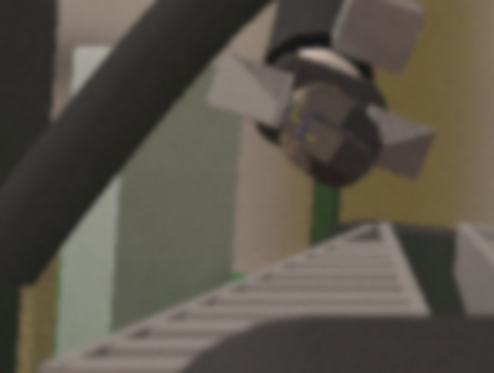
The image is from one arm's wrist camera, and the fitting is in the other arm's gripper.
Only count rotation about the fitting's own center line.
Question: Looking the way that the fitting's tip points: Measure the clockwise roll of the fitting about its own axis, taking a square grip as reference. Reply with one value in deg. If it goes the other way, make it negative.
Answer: -14

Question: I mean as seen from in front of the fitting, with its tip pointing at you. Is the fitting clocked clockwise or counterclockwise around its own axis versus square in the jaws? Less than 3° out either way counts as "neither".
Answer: clockwise
